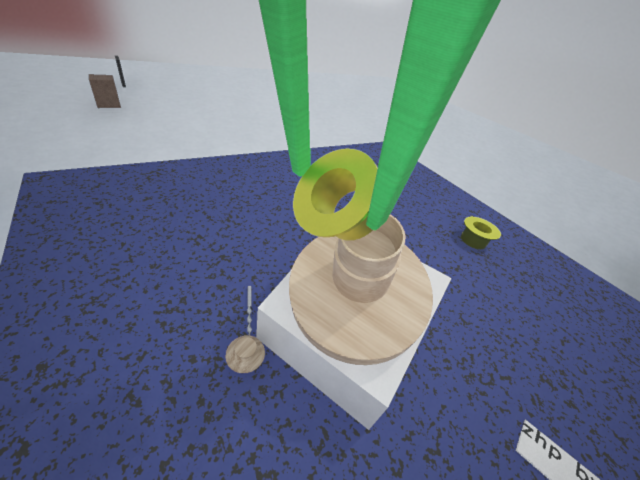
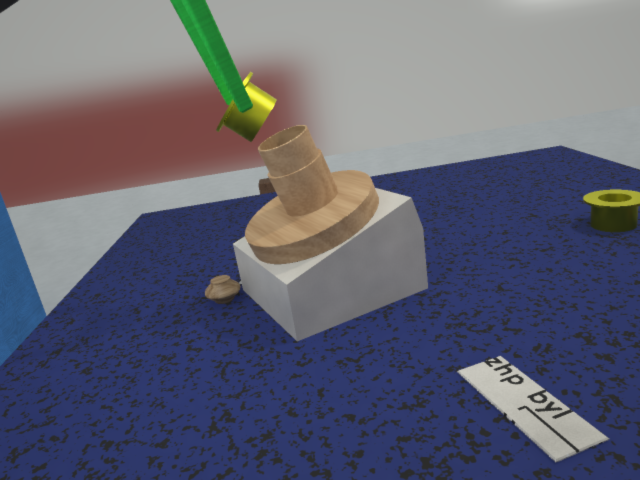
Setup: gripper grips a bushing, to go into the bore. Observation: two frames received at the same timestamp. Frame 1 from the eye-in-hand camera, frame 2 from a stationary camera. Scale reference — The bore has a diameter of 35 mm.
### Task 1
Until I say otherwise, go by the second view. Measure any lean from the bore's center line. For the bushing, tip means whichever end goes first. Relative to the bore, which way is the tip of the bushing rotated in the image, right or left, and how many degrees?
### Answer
Right, 32.1 degrees
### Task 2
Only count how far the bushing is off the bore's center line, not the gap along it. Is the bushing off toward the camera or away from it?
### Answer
away
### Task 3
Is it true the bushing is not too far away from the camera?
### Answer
No
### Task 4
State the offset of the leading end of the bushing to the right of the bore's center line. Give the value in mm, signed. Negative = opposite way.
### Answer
-6.4
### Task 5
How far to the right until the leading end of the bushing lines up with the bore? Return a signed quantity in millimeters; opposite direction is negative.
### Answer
+6.4
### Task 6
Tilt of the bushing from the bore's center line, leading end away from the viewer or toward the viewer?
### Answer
toward
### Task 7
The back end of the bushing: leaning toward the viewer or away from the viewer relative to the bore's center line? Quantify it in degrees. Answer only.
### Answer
9.2° away
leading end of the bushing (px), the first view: (353, 210)
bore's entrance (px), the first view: (372, 232)
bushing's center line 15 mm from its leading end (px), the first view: (341, 199)
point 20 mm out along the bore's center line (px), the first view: (377, 209)
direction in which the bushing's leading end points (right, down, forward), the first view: [0.52, 0.35, 0.78]
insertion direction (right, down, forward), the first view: [0.01, 0.60, 0.80]
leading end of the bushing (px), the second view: (263, 121)
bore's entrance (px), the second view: (282, 137)
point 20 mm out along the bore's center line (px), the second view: (269, 111)
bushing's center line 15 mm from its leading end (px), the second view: (245, 109)
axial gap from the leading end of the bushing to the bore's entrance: 13.3 mm
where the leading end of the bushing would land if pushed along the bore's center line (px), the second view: (272, 138)
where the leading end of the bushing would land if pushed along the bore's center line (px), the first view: (351, 225)
